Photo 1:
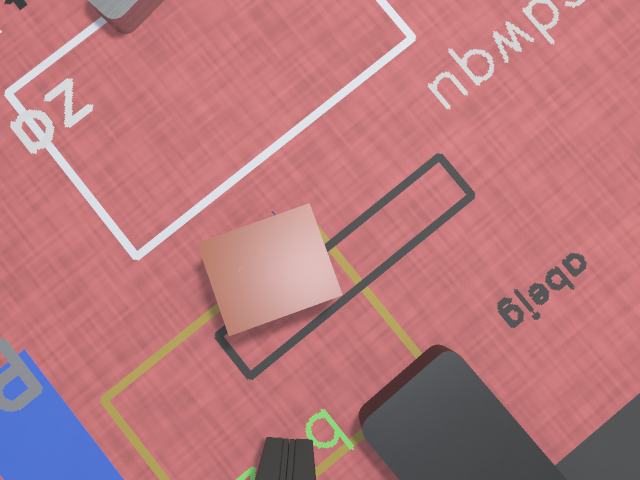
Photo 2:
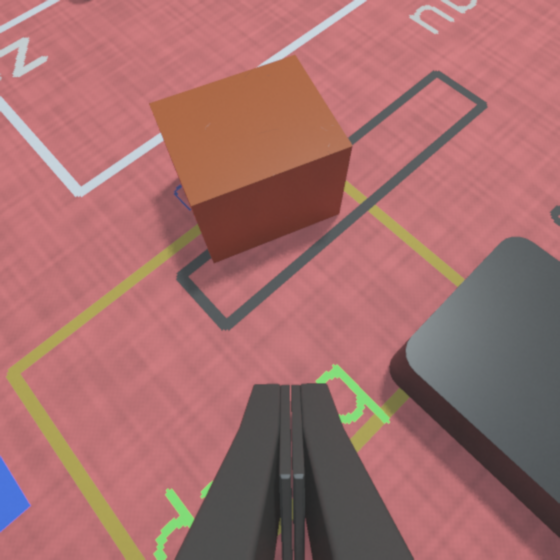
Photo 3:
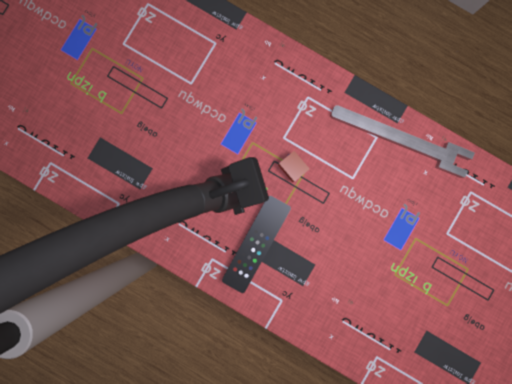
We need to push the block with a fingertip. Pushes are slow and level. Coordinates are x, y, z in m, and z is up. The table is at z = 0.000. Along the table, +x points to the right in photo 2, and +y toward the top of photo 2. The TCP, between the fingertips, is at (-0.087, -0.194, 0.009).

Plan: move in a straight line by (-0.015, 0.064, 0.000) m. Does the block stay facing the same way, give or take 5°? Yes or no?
No

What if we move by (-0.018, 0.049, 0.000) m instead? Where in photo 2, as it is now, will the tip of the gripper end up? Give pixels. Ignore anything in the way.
(228, 250)
